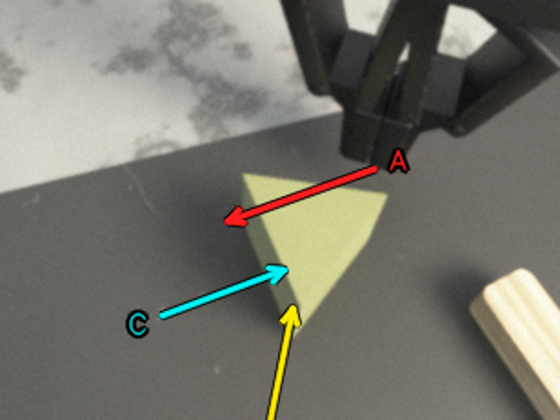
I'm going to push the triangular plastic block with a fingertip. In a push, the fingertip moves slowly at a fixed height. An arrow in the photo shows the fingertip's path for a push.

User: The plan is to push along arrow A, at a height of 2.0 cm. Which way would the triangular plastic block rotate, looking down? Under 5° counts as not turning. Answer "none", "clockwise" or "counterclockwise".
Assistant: counterclockwise
